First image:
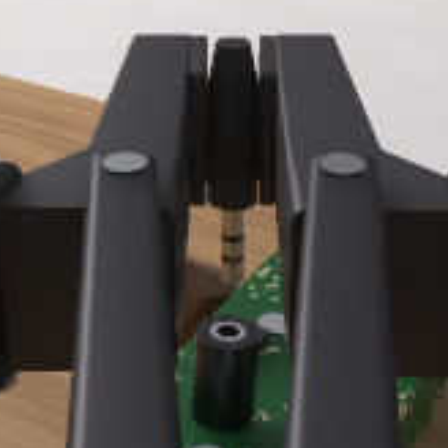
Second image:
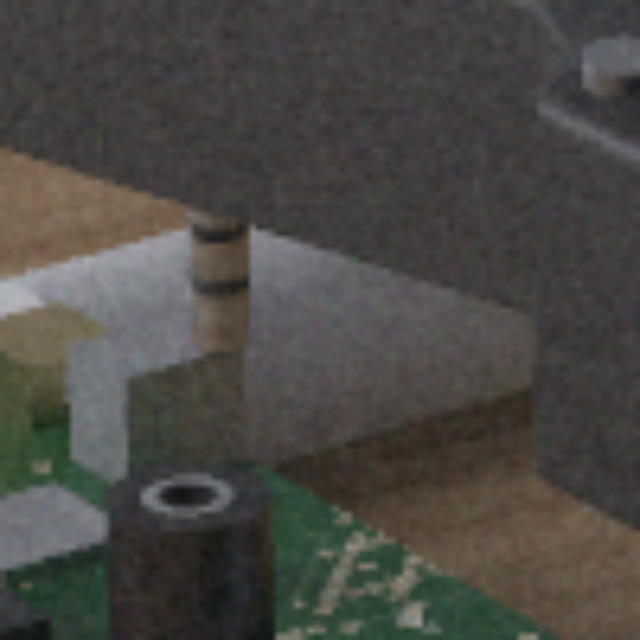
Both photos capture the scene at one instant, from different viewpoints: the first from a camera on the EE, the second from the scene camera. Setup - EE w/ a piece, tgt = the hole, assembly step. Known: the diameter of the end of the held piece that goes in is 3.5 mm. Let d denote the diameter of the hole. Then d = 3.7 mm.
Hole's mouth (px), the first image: x=228, y=331
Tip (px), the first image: x=232, y=281
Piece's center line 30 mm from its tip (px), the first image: x=233, y=97
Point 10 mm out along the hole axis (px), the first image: x=232, y=274
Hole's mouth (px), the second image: x=188, y=496
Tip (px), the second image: x=220, y=346
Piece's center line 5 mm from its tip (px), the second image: x=219, y=270
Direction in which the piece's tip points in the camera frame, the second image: [0.00, 0.89, 0.45]
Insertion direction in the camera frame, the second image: [0.02, 0.93, 0.37]
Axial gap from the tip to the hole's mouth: 10.2 mm
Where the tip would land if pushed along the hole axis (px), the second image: x=225, y=504
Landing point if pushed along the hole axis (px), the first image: x=228, y=340

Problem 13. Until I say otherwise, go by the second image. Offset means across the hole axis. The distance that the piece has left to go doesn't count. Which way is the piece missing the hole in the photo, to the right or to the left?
It's missing it to the right.

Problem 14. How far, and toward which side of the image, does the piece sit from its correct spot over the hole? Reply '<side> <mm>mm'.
right 2.2mm

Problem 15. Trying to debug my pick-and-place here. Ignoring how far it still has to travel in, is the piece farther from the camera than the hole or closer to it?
Closer

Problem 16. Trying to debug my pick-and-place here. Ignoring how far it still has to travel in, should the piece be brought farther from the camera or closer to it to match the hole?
Farther

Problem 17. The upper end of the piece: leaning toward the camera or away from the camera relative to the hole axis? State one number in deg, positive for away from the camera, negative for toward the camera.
-5

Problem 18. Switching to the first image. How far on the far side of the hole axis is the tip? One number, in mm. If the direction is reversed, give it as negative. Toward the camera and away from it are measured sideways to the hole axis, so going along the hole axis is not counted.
-2.6
